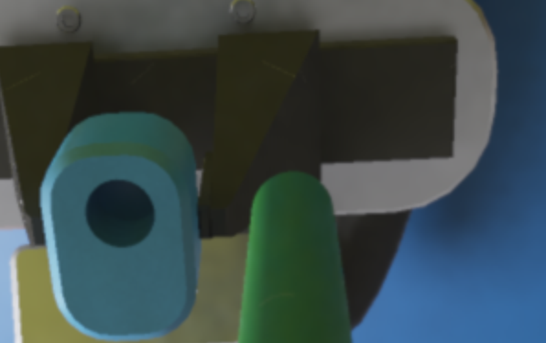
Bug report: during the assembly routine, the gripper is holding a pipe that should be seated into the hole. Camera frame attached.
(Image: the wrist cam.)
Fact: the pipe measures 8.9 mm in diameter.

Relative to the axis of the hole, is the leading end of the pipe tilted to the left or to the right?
right
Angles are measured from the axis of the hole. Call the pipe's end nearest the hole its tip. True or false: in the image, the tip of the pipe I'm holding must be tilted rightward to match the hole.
False
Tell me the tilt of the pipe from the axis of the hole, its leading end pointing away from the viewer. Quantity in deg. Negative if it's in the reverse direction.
+3
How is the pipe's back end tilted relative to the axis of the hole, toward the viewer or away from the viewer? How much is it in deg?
3° toward
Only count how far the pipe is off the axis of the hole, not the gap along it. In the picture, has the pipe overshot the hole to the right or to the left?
It has overshot to the right.
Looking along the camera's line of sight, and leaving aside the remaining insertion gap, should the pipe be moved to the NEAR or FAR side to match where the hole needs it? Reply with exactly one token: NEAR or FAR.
FAR
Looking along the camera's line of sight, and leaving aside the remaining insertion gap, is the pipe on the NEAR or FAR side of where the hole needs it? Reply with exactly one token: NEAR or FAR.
NEAR
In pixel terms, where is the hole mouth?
(120, 213)
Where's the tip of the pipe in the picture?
(292, 212)
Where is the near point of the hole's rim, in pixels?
(123, 179)
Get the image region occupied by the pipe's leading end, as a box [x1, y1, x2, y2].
[252, 171, 333, 252]
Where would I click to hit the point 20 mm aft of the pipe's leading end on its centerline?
(293, 266)
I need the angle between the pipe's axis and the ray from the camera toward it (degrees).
14
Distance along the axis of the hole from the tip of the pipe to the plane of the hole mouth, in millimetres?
28.5 mm
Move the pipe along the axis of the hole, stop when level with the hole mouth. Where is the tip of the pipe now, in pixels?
(286, 144)
